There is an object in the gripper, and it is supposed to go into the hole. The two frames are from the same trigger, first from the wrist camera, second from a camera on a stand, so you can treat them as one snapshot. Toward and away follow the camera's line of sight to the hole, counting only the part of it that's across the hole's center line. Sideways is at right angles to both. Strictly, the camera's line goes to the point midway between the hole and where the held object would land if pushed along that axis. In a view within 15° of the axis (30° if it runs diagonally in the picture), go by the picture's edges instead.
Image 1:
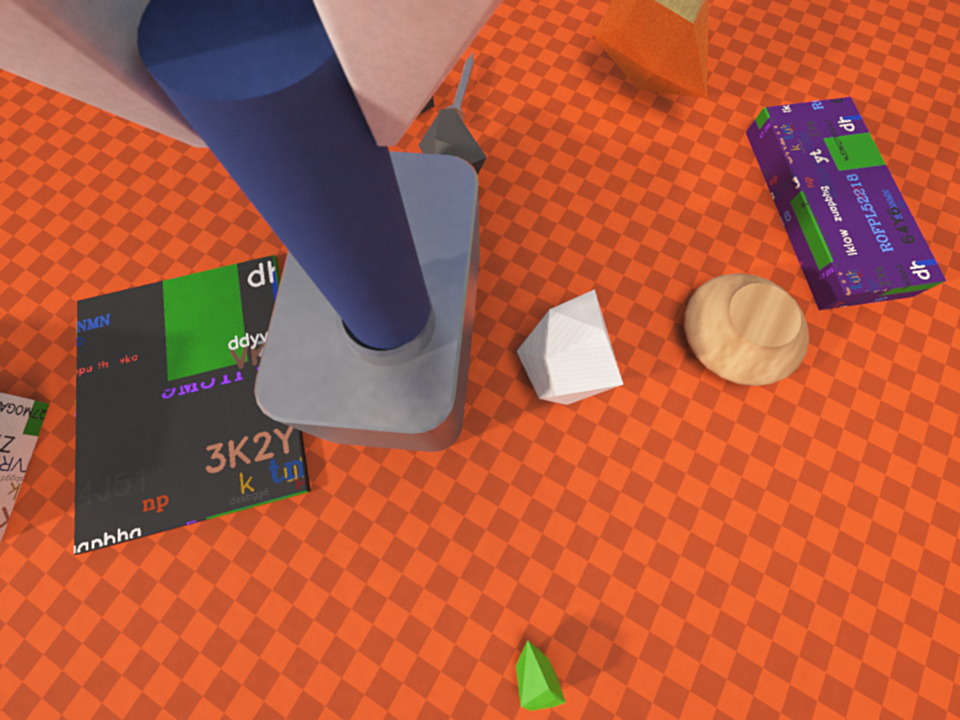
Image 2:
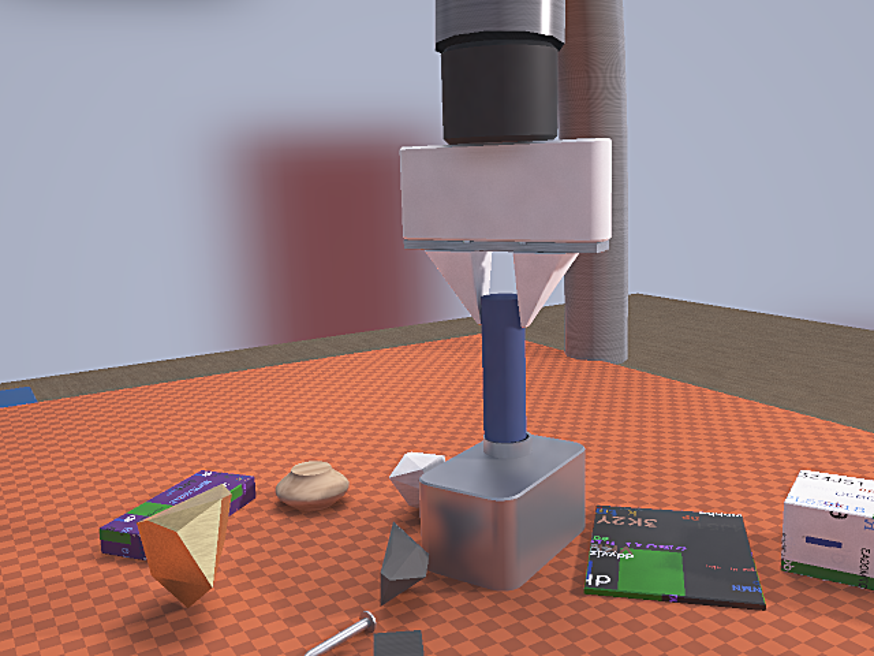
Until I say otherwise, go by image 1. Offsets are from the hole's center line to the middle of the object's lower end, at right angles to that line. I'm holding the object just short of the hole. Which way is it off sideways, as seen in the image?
Right.
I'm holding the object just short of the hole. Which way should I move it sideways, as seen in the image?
Left.
